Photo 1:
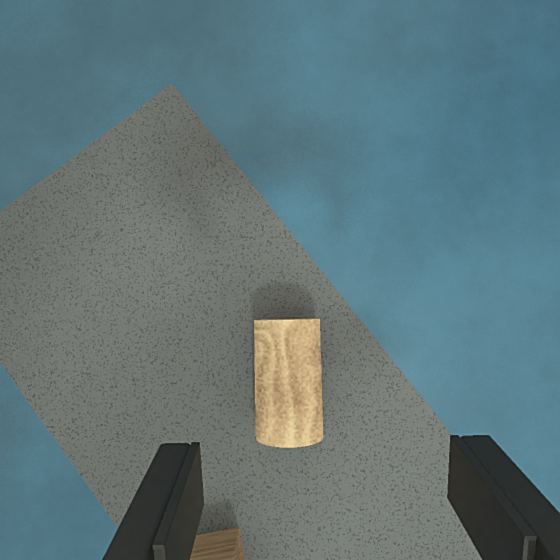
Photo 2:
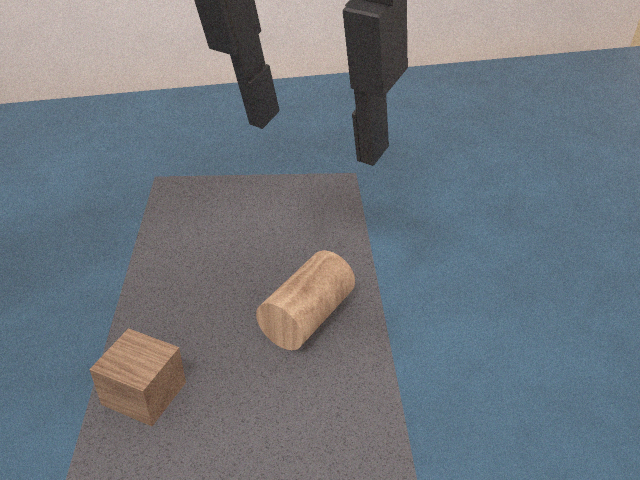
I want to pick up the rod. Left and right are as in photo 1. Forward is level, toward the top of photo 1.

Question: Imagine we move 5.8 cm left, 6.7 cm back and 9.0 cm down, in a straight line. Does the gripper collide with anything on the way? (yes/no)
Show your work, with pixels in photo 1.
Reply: Path of the gripper's tip: (324, 469) to (188, 541)
Height above the table: 16.5 cm to 7.5 cm
Nothing is in the way.
Answer: no
